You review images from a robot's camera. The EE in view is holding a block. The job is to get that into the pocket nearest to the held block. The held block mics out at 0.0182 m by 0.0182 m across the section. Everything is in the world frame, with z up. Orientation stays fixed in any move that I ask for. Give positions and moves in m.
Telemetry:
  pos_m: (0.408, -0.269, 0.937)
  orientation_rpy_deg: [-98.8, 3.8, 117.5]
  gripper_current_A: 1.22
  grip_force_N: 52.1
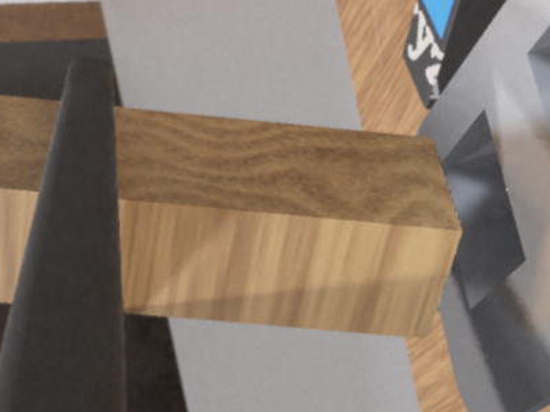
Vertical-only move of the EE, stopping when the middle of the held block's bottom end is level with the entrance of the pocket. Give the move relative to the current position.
(0.000, 0.000, -0.005)
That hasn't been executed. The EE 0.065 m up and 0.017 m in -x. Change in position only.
(-0.017, 0.000, 0.065)
